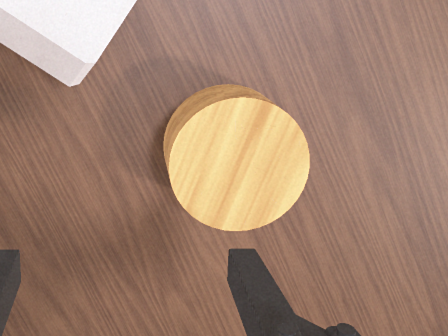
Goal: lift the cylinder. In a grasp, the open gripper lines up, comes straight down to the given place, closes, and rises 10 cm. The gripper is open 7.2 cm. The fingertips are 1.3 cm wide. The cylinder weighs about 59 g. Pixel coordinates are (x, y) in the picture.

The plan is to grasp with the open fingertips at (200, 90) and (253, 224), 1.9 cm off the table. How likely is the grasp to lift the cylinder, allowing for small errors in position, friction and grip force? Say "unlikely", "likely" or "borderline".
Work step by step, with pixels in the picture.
Way in: clear.
The fingers overlap it by 1.2 cm from their tips.
Width at the pads: 6.2 cm
Once gripped, the pads press on it head-on.
Weight: about 59 g
Center of mass: (231, 155), 0.3 cm horizontally from the middle of where it's gripped
The pads can hold that.
Answer: likely
